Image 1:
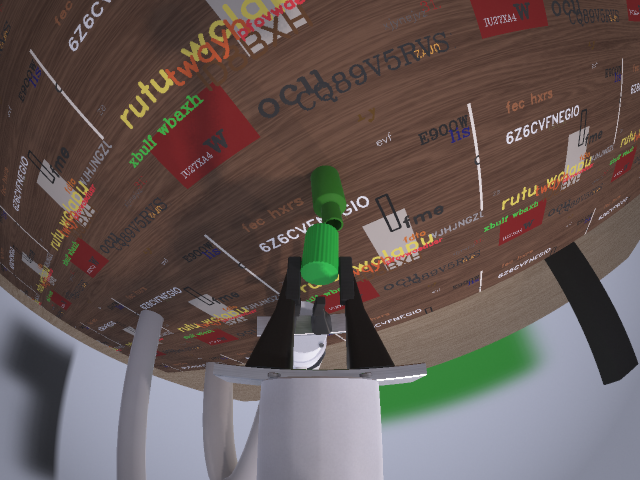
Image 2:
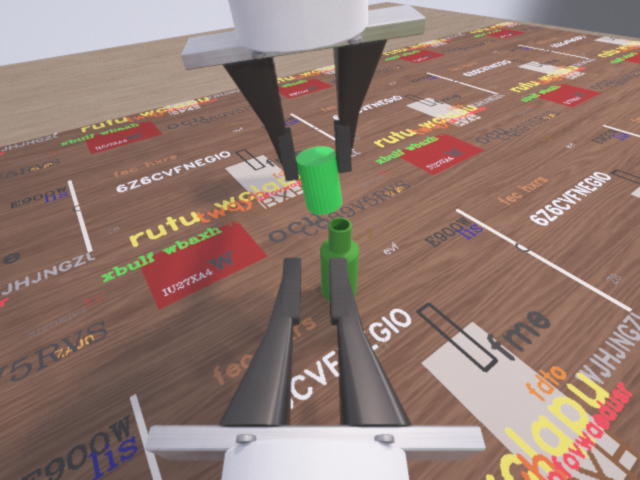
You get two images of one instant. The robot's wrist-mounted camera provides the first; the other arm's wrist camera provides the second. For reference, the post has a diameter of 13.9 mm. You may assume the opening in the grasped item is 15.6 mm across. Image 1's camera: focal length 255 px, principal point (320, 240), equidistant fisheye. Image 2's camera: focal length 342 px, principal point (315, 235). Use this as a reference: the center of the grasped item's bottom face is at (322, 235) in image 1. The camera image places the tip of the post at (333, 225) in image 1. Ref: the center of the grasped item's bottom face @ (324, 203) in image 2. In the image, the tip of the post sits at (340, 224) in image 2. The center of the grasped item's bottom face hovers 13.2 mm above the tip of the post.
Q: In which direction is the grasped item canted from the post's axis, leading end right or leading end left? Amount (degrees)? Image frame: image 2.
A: Right, 8 degrees

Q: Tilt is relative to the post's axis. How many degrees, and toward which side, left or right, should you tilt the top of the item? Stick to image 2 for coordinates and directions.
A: 8 degrees, right
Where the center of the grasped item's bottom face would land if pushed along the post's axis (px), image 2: (324, 221)

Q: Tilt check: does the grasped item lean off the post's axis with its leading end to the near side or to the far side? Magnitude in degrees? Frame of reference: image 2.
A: Near side, 1 degree

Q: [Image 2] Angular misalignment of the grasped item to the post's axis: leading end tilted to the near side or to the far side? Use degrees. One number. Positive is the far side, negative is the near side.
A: -1
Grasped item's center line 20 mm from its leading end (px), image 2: (318, 173)
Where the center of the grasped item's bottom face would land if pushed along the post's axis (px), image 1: (320, 221)
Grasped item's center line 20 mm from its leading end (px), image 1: (320, 259)

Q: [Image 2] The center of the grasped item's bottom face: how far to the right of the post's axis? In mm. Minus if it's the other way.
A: -9.2

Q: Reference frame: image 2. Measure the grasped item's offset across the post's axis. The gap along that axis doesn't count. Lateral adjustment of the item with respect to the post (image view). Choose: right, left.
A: Right

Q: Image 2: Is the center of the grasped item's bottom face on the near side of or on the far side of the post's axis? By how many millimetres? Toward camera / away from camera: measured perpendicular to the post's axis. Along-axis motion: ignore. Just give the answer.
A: Far side, 2.8 mm

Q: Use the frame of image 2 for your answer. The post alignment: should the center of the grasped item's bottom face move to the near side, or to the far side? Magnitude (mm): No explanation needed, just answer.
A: Near side, 2.8 mm
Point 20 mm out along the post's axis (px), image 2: (340, 196)
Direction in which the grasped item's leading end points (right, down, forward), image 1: [0.05, -0.69, 0.72]

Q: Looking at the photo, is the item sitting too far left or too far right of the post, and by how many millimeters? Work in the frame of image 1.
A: Too far left, 8.1 mm
